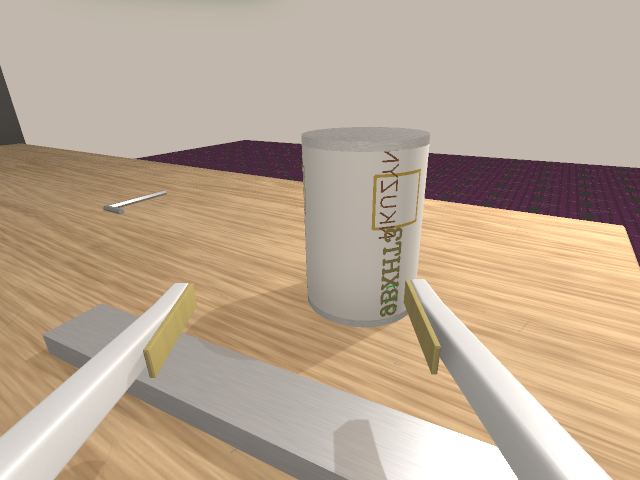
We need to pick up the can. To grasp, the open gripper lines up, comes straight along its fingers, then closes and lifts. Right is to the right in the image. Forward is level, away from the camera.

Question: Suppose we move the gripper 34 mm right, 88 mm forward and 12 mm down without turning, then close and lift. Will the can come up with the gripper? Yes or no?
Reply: Yes

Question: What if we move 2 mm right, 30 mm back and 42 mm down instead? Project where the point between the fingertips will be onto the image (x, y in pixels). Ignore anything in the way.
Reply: [305, 436]

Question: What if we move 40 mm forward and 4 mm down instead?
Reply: [304, 258]

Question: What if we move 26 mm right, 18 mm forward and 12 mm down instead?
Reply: [359, 292]
